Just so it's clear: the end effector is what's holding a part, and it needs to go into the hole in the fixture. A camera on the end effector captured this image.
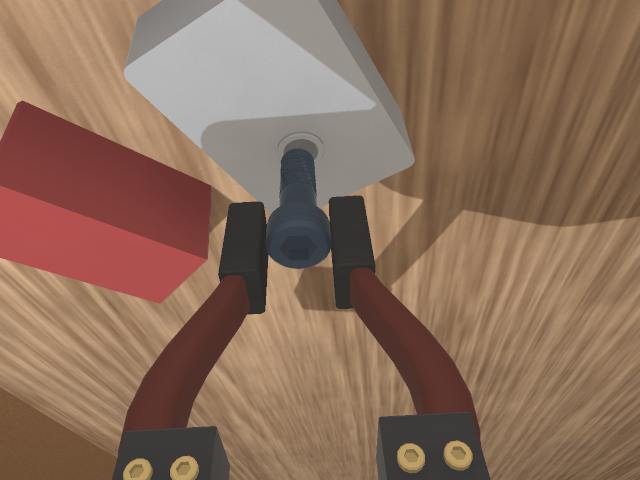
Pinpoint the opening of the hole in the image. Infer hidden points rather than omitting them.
[300, 152]
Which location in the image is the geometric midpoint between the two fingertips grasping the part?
[298, 220]
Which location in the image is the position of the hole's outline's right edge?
[318, 150]
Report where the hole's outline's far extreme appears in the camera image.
[302, 165]
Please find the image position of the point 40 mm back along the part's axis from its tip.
[298, 237]
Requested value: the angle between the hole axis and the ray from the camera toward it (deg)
43 deg
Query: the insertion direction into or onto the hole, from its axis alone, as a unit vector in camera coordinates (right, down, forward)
[-0.08, -0.79, 0.61]
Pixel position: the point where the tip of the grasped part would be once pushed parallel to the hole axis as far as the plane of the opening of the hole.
[296, 150]
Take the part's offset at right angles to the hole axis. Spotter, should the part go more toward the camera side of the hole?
No
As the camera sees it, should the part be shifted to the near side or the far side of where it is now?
the far side
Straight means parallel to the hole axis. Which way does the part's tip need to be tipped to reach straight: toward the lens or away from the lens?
Toward the lens, by 12°.
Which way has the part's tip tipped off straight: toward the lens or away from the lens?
Away from the lens, by 12°.
